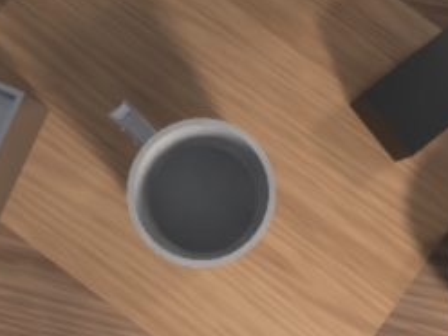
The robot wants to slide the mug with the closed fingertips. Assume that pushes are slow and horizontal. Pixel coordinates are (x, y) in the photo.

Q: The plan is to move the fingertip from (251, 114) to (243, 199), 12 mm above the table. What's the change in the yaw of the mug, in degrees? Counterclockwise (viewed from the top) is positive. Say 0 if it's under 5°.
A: -33
